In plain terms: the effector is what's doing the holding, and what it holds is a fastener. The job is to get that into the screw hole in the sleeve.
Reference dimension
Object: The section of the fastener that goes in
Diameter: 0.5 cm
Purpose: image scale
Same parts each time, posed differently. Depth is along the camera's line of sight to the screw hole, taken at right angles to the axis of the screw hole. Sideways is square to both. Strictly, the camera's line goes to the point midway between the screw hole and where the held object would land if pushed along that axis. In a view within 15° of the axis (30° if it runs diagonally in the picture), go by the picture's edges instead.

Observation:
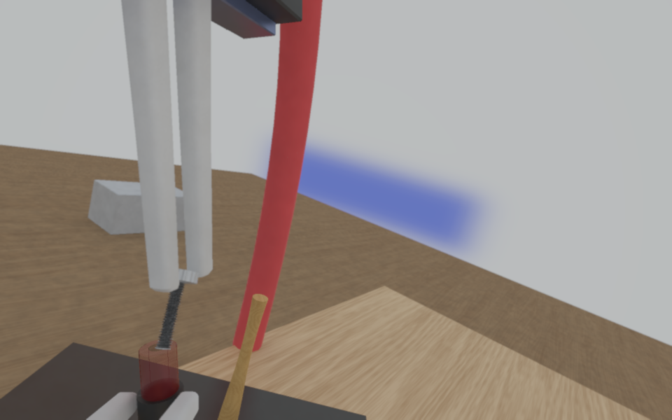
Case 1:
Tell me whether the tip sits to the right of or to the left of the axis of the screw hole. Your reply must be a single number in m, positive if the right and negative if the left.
0.0015

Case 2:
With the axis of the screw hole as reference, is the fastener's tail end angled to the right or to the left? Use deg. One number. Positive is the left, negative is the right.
-16.4

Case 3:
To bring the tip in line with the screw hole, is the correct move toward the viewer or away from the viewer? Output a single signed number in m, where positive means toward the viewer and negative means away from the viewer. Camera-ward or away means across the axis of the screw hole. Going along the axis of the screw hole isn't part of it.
-0.0094

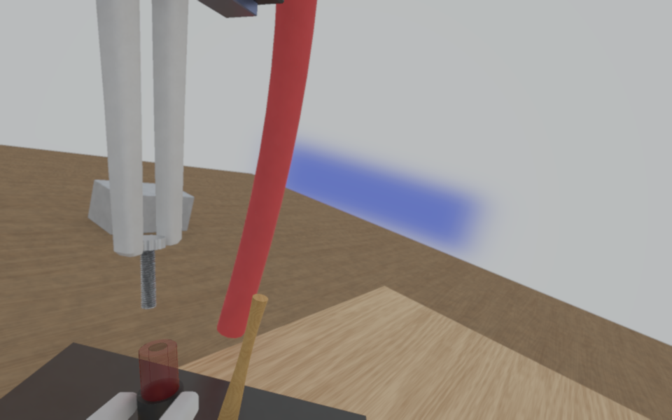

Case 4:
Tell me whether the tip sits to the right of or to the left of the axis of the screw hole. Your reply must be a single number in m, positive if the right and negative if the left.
-0.0021

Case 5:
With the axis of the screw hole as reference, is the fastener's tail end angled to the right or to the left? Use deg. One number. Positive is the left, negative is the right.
-2.0

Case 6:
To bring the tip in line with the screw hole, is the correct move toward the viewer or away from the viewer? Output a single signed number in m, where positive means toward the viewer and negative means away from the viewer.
0.0098
